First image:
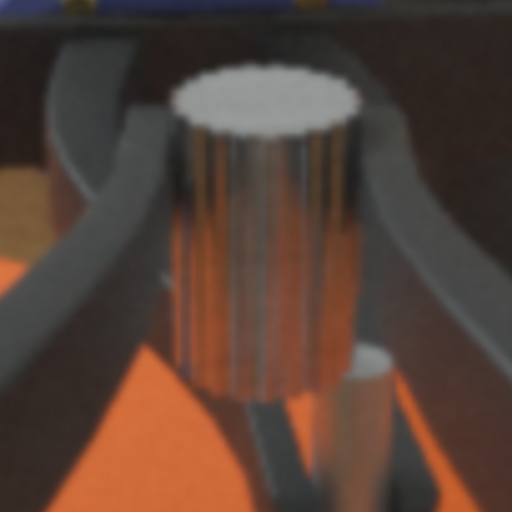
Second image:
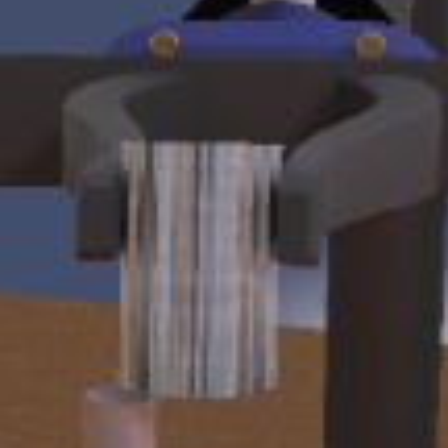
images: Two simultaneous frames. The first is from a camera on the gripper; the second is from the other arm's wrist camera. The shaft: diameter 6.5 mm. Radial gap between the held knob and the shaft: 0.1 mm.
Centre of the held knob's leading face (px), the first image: [265, 354]
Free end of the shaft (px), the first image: [352, 360]
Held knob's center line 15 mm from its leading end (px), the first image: [266, 182]
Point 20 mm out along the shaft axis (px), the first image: [355, 121]
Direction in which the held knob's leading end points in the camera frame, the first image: [0.00, 0.96, 0.28]
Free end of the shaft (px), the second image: [120, 394]
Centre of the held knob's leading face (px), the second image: [196, 384]
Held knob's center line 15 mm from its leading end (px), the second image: [200, 220]
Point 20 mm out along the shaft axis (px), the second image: [120, 177]
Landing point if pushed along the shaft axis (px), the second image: [196, 394]
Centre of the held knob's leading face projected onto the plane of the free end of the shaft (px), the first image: [265, 365]
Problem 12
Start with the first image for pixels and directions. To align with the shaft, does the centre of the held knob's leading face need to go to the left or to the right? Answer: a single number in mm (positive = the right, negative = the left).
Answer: 7
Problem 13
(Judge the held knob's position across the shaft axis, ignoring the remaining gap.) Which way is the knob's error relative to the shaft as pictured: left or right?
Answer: Left
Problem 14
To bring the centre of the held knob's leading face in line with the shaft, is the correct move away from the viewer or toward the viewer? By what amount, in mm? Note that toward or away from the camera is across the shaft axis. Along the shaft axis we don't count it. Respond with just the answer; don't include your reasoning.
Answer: 1 mm away
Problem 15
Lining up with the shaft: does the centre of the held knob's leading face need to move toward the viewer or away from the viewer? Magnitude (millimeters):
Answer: 1 mm away
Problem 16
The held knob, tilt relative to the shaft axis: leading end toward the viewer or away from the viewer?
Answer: Away
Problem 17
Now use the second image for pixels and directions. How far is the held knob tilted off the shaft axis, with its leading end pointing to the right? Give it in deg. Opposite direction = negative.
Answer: -1
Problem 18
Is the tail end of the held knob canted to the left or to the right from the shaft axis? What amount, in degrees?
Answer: 1° right
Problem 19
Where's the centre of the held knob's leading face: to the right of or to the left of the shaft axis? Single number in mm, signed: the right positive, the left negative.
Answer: 7
